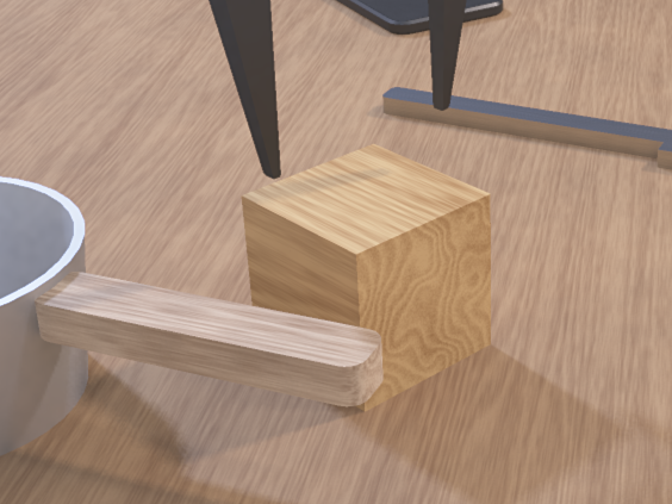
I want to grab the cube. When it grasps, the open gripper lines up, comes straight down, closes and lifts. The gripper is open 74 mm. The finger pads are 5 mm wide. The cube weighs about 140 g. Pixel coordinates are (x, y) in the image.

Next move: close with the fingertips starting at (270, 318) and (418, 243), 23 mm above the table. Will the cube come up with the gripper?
Yes.
